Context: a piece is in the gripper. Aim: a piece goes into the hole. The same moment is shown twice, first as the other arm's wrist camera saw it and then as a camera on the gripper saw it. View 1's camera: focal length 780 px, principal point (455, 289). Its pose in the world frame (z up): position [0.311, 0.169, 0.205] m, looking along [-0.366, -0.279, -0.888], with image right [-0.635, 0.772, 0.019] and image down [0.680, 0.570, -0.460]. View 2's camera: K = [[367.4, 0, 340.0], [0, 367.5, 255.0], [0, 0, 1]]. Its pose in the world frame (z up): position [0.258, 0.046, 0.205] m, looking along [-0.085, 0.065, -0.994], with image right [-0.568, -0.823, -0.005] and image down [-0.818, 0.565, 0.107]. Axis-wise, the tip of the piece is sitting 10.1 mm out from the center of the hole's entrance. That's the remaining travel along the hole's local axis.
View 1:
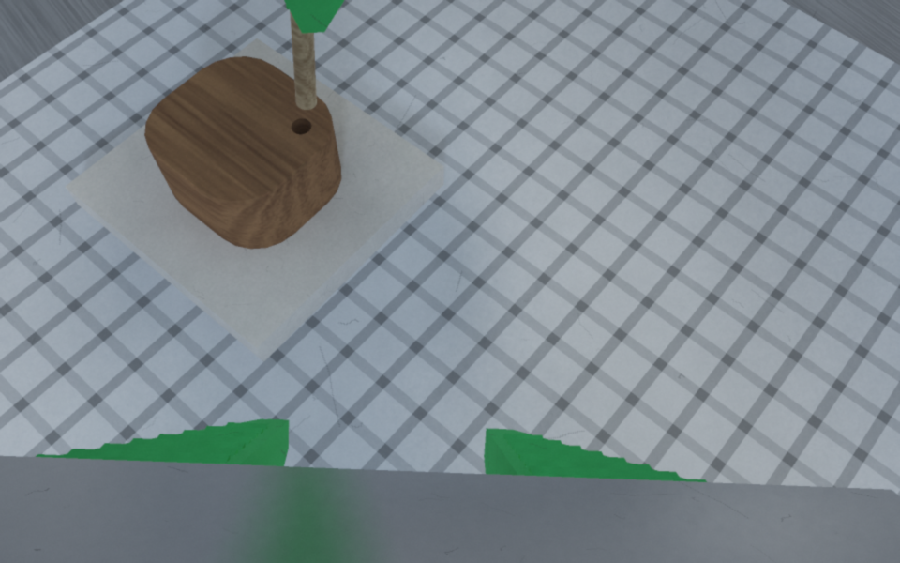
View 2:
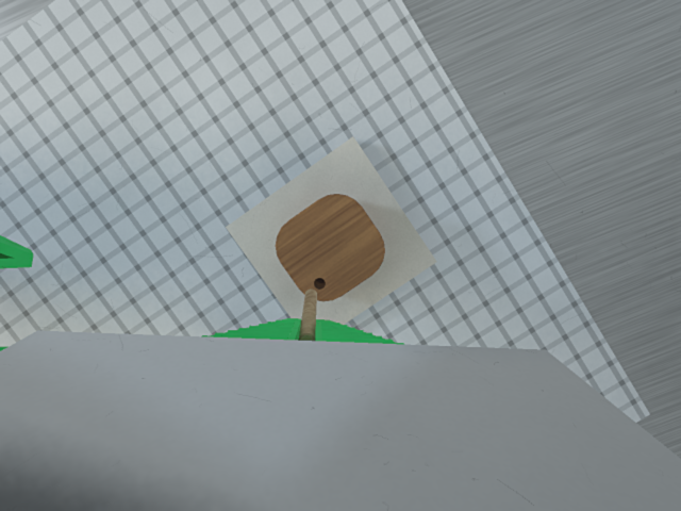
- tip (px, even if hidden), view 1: (306, 103)
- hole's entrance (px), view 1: (301, 126)
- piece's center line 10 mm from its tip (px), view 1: (304, 69)
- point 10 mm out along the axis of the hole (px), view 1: (294, 97)
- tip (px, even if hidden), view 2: (311, 294)
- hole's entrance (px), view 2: (319, 283)
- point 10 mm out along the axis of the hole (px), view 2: (317, 288)
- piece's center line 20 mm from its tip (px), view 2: (309, 315)
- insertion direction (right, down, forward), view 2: [0.00, -0.11, 0.99]
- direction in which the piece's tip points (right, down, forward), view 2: [-0.05, -0.23, 0.97]
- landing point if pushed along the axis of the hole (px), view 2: (313, 289)
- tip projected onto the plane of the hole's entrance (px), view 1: (313, 132)
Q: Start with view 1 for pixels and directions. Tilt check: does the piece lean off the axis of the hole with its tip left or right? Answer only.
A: left
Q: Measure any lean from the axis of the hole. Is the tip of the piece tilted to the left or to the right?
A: The tip is tilted to the left.
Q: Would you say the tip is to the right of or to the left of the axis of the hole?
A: right
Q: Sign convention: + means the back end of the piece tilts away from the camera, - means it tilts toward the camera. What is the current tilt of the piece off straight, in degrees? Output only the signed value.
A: +3
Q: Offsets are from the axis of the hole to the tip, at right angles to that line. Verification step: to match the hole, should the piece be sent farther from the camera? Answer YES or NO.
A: YES
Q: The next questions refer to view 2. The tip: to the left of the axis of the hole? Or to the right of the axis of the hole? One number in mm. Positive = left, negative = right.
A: 2.6
